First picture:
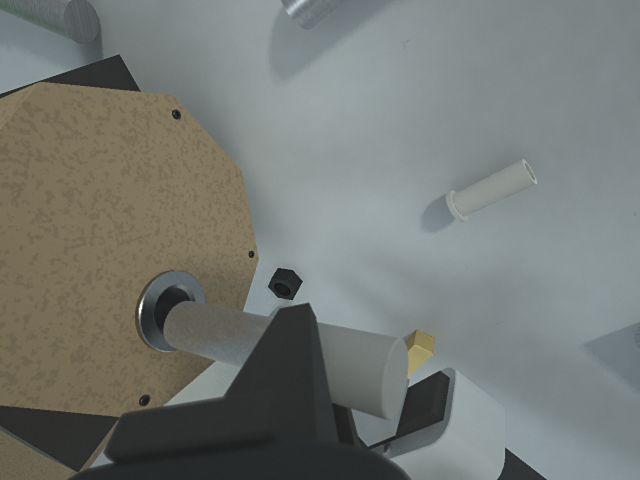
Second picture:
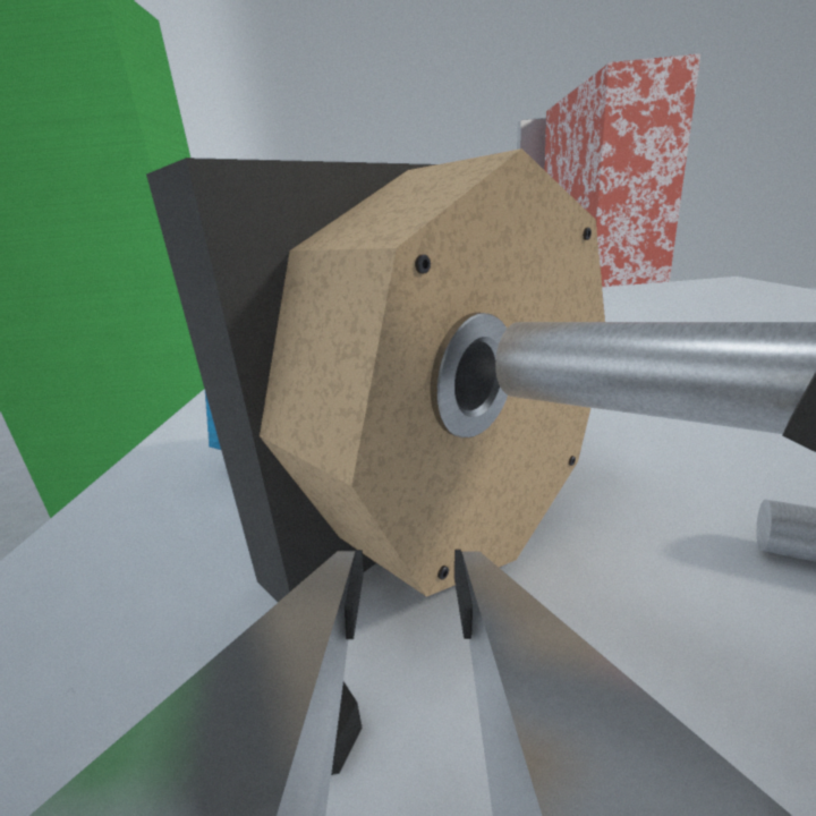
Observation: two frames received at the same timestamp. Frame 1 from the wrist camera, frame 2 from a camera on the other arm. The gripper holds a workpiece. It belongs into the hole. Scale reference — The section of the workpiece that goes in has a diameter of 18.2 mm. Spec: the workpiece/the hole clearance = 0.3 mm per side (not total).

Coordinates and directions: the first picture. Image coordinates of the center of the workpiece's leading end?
(184, 324)
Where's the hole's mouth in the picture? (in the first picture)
(176, 310)
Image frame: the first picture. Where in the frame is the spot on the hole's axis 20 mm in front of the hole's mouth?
(212, 314)
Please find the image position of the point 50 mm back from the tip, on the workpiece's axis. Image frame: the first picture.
(288, 350)
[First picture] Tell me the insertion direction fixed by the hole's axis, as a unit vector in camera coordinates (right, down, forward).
[-0.89, 0.02, 0.45]
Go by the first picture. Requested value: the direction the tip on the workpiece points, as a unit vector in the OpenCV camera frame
[-0.86, -0.04, 0.51]
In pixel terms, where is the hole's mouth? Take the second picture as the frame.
(480, 377)
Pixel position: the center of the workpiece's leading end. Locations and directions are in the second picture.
(517, 359)
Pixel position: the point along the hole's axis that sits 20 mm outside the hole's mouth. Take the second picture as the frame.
(550, 392)
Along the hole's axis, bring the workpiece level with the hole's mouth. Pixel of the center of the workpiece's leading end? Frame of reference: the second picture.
(480, 353)
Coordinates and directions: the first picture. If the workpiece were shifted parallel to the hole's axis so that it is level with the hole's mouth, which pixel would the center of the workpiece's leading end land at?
(165, 321)
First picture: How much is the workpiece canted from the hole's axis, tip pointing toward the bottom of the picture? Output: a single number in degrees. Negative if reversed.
-5
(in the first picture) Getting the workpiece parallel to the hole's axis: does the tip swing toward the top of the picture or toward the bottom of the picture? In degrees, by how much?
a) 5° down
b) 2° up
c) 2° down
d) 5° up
a
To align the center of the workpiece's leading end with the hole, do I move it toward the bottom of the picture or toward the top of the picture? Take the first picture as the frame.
Up
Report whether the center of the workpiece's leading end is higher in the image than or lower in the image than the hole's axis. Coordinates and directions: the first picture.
Lower
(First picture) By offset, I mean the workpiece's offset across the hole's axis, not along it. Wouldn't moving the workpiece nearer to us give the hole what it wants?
No
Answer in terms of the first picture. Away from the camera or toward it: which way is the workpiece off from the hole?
toward
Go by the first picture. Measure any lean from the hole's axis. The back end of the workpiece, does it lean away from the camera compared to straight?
No
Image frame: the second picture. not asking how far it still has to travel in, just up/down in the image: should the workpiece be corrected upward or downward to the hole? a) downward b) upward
a
